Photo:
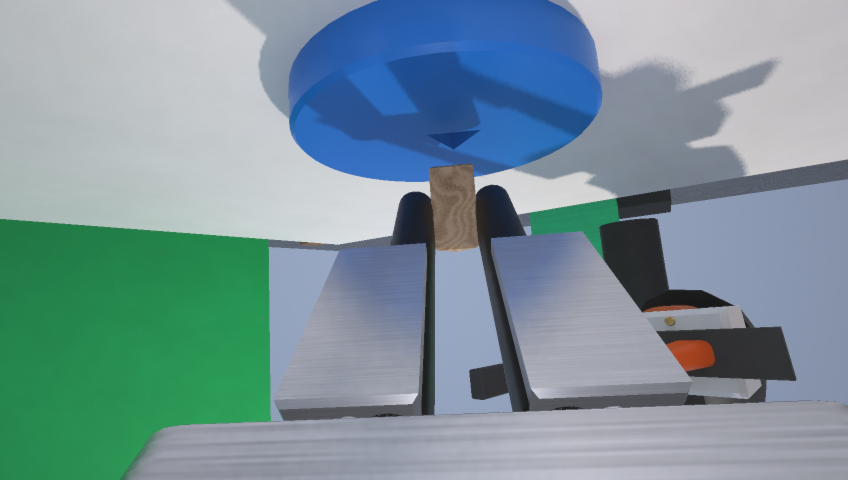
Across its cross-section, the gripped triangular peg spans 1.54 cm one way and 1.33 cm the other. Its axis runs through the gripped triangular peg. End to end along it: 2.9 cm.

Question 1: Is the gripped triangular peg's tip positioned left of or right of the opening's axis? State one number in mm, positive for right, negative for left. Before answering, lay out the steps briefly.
Tip at [450, 168], opening at [453, 138]
Gap along the axis ≈ 10.2 mm
Pushed straight in, it lands at [448, 141]
Its miss has a component of 5.3 px left
Scale that way ≈ 2.8 px/mm
Offset = 5.3 / 2.8 = 1.9 mm
Final answer: -1.9
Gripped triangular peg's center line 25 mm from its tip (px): [456, 237]
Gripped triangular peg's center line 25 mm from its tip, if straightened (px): [456, 237]
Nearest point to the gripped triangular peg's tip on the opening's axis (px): [455, 166]
